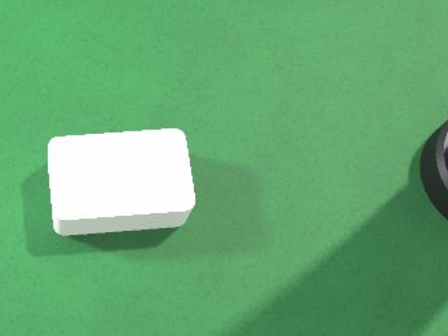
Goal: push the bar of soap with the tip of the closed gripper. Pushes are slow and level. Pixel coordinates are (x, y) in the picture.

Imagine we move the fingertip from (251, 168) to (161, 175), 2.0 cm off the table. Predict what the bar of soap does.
It slides along with almost no turn.
